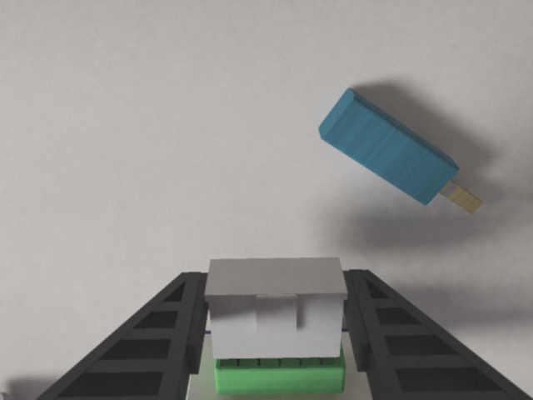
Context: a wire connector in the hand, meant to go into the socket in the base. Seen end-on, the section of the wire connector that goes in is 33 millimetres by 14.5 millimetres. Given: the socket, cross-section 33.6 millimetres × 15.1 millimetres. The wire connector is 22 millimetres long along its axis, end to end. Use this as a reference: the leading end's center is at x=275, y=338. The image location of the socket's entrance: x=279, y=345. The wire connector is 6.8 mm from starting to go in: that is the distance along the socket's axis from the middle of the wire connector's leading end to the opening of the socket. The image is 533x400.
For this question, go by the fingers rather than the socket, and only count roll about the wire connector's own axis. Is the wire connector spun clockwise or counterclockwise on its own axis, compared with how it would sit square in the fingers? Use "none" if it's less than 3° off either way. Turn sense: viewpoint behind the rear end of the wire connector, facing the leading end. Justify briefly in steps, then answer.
Across its leading end, its midline runs from x=215, y=339 to x=335, y=337
Square in the fingers, that would run from x=215, y=339 to x=335, y=337
So it's rolled about 0°
=> none

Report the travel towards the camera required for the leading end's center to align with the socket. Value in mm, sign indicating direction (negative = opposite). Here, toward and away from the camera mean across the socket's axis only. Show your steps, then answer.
Leading end at x=275, y=338, socket at x=279, y=345
Gap along the axis ≈ 6.8 mm
Pushed straight in, it lands at x=275, y=356
Its miss has a component of 11.2 px towards the camera
Scale that way ≈ 2.61 px/mm
Offset = 11.2 / 2.61 = 4.3 mm
=> -4.3

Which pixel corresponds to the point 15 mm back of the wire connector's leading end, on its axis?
x=275, y=295

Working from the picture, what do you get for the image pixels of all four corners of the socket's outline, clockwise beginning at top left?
x=223, y=328, x=334, y=326, x=341, y=364, x=219, y=366

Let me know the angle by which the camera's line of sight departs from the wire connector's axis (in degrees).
46

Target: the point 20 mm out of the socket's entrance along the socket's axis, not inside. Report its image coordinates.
x=279, y=290

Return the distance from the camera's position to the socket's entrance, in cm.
14.8 cm

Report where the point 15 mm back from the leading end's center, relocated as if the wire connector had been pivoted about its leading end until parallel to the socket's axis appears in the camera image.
x=275, y=295

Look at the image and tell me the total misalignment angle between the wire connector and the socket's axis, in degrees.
0

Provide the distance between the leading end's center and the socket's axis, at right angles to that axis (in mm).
4.4
